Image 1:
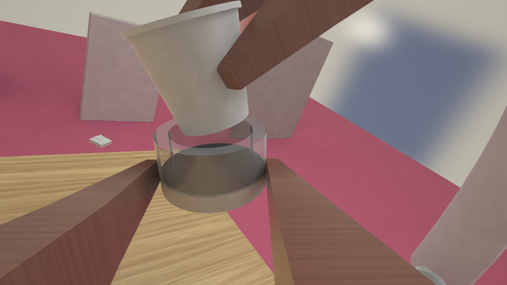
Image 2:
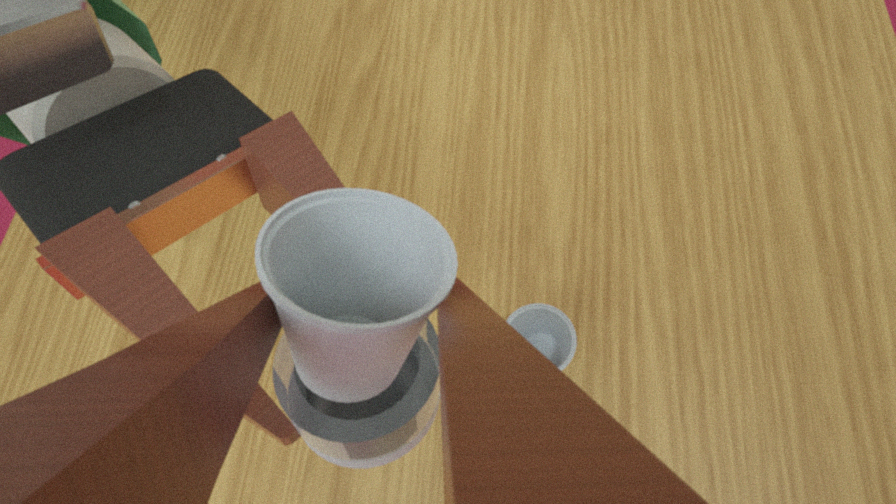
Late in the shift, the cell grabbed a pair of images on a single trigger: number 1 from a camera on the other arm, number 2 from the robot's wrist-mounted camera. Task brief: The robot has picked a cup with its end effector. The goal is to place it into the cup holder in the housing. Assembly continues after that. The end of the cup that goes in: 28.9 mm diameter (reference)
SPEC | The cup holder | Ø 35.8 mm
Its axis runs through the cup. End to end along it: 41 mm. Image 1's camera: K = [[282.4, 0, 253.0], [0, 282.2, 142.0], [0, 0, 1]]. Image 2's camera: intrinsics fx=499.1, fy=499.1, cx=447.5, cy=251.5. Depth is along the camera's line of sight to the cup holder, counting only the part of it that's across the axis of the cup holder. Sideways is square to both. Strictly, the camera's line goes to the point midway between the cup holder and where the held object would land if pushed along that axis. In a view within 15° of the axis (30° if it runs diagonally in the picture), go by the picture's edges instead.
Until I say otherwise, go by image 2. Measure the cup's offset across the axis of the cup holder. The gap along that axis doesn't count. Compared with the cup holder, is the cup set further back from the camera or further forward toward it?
Further forward
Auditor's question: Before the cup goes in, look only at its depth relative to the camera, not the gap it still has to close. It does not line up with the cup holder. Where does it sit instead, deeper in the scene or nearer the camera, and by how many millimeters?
Nearer the camera, 1 mm
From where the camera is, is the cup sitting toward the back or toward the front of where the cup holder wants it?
front
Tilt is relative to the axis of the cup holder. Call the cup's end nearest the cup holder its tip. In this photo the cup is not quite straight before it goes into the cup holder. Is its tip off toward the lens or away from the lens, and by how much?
Toward the lens, 5°
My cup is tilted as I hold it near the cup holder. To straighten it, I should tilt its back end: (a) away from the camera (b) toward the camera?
b
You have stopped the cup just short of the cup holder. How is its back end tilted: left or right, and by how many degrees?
Right, 13°
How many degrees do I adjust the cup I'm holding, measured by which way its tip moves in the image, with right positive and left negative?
13°
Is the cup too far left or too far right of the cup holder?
left
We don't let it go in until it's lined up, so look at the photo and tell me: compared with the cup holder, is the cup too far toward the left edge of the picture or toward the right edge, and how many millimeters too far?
Toward the left edge, 2 mm
